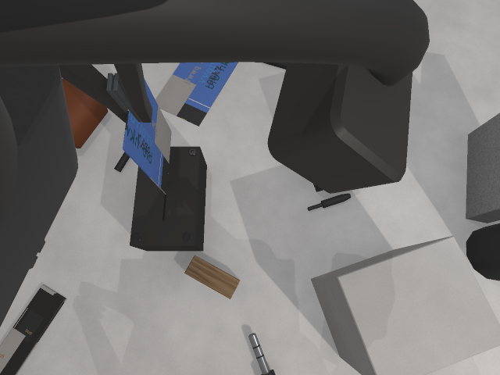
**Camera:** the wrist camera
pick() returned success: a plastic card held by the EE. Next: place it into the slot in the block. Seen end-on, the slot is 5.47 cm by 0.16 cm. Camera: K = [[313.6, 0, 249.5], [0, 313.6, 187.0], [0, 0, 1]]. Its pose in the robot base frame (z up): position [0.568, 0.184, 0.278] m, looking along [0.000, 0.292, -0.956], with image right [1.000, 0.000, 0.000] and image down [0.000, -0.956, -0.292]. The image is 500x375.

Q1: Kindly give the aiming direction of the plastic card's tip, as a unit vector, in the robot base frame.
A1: [0.00, 0.00, -1.00]

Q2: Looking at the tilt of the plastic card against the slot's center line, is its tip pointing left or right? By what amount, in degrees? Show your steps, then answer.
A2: Tip at (168, 162)
50 mm back along its center line: (149, 133)
If it were straight, that would be at (149, 133)
The difference has a component of 0.0 px right
At about 1.54 px/mm, that's 0.0 / 1.54 = 0.0 mm
Its upper end leans asin(0.0 / 50) = 0° that way
Answer: 0°

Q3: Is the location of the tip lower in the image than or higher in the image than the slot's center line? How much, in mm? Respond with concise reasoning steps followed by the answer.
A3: Tip at (168, 162), slot at (166, 186)
Gap along the axis ≈ 0.2 mm
Pushed straight in, it lands at (168, 162)
Its miss has a component of 24.3 px up in the image
Scale that way ≈ 1.19 px/mm
Offset = 24.3 / 1.19 = 20.4 mm
Answer: higher, 20.4 mm

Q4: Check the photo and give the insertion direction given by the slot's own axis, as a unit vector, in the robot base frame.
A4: [0.00, 0.00, -1.00]

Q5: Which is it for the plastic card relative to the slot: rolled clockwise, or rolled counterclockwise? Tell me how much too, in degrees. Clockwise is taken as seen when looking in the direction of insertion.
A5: 0°

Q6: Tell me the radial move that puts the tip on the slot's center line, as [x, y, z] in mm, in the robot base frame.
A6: [-0.4, -20.4, 0.0]
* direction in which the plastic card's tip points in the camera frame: [0.00, 0.29, 0.96]
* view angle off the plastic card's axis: 26°
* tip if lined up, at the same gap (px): (166, 186)
